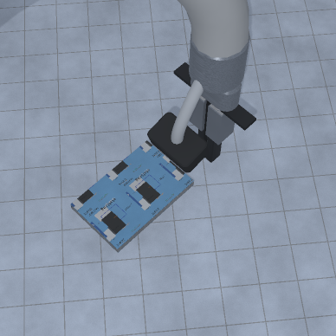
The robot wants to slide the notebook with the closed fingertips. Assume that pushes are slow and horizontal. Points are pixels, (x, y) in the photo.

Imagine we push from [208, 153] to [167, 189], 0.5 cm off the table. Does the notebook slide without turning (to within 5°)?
No.
